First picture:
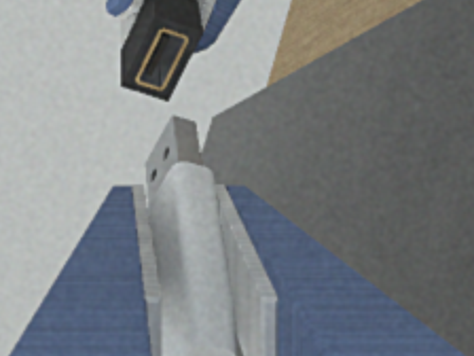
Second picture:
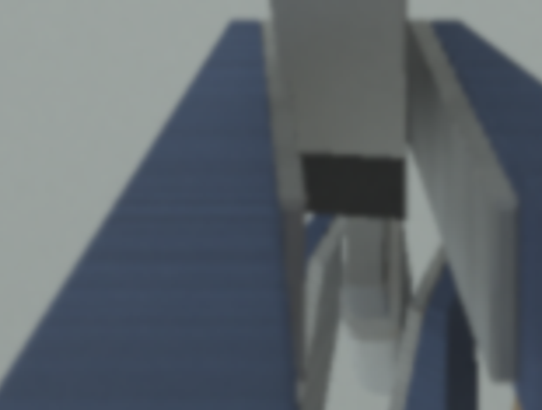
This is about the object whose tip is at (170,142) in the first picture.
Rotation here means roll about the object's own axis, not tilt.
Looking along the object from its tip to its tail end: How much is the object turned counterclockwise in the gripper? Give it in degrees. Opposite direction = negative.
21
